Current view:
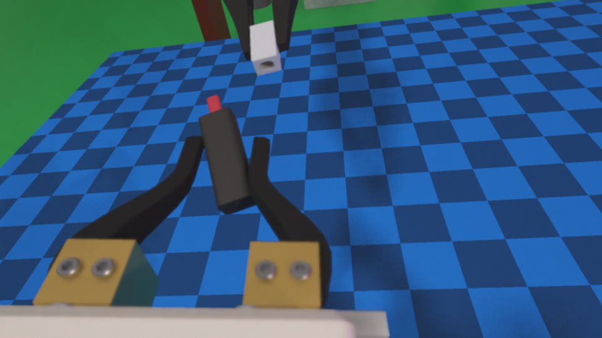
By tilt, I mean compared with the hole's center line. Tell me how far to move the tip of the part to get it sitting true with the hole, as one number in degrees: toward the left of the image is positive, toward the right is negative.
-12.4°

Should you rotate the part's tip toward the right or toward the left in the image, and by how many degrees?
Toward the right, 12.4°

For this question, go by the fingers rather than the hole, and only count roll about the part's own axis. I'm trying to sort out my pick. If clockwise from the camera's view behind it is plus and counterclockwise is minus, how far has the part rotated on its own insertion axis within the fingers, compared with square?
-10.2°

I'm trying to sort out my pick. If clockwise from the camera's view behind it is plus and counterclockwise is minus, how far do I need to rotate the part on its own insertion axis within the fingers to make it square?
10.2°

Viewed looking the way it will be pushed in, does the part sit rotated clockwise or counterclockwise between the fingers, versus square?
counterclockwise

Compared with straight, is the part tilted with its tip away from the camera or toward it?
It's tilted with its tip toward the camera.

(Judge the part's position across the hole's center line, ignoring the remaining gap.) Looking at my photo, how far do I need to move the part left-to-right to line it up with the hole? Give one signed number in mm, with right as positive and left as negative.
+20.8 mm

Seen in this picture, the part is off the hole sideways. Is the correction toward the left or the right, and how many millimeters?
Toward the right, 20.8 mm

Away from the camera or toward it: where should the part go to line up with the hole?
Toward it

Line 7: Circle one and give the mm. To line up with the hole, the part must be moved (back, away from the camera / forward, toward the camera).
Forward, toward the camera, 14.6 mm

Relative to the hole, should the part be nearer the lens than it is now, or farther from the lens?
Nearer
